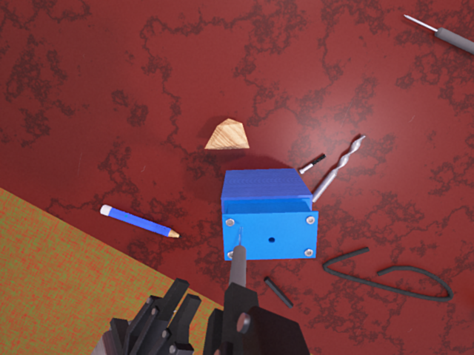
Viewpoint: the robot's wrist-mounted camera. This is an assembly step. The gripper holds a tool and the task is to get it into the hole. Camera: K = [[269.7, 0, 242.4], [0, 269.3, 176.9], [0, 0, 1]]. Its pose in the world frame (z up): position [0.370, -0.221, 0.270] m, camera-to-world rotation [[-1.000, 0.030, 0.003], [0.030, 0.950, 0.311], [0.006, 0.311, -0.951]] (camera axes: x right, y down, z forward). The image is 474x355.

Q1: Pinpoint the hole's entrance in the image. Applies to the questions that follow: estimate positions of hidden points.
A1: (271, 240)
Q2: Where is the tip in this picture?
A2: (241, 226)
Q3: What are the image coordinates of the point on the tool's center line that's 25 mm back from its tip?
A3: (240, 242)
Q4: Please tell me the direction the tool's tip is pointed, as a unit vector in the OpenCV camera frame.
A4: [0.02, -0.22, 0.97]
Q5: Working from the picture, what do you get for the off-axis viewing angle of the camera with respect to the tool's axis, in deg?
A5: 23
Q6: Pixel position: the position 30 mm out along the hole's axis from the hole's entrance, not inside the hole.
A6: (276, 266)
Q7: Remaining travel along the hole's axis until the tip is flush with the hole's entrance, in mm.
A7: 2.5 mm
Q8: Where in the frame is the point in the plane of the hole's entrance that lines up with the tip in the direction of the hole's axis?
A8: (241, 224)
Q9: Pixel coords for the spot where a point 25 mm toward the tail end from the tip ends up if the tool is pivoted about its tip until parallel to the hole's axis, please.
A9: (241, 246)
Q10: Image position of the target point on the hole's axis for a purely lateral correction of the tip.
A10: (272, 242)
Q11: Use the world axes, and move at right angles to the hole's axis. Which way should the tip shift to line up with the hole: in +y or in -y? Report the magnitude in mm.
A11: 13.5 mm +y
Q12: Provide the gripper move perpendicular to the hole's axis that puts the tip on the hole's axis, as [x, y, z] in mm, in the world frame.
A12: [-21.2, 13.5, 0.0]
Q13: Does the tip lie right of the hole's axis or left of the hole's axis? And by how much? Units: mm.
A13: 20.0 mm left
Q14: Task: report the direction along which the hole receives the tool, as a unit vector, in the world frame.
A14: [0.00, 0.00, -1.00]
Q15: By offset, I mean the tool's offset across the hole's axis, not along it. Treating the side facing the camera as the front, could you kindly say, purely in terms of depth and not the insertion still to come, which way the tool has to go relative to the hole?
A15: Toward the back
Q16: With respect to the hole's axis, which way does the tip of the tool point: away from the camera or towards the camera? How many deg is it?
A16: 5° away
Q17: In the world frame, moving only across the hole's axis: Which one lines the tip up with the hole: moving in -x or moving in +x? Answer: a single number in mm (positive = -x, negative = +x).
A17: 21.2
